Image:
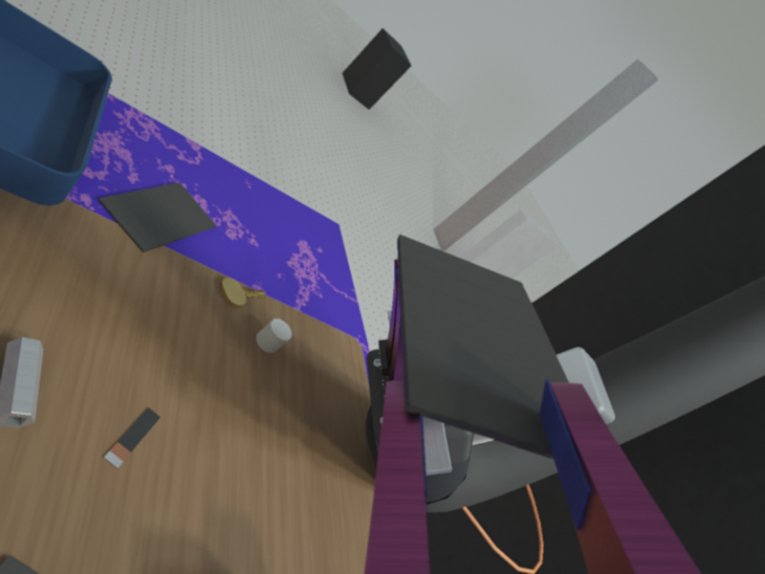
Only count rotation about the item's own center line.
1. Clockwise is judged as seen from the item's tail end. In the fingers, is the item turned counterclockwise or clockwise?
clockwise
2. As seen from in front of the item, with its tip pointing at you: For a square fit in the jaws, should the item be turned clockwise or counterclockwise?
clockwise
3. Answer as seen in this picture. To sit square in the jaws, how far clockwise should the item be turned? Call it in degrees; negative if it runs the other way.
-23
